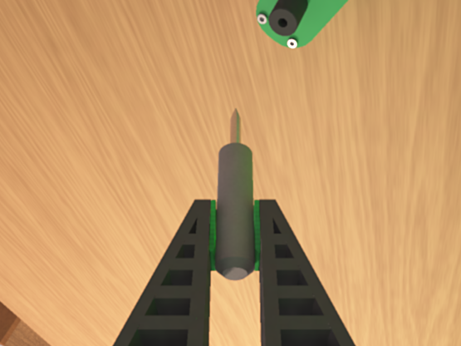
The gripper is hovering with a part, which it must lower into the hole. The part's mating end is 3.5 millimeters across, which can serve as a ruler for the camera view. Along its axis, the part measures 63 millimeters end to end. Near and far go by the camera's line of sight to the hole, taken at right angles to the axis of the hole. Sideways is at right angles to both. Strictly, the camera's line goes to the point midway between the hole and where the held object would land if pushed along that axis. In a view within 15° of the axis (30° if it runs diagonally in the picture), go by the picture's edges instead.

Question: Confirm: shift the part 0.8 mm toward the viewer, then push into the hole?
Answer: Not yet. Tilt the part's tail end 18° to the left and 9° away from the viewer, pivoting on its tip. Then make that move, and guide it straight in.

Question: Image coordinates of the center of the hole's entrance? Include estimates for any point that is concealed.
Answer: (282, 22)

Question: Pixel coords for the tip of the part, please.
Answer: (235, 108)

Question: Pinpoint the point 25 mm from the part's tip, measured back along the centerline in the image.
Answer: (235, 164)

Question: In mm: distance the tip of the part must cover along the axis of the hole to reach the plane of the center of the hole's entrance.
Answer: 49.9 mm

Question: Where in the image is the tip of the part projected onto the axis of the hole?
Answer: (236, 107)

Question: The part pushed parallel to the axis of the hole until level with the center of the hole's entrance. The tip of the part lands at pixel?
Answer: (281, 24)
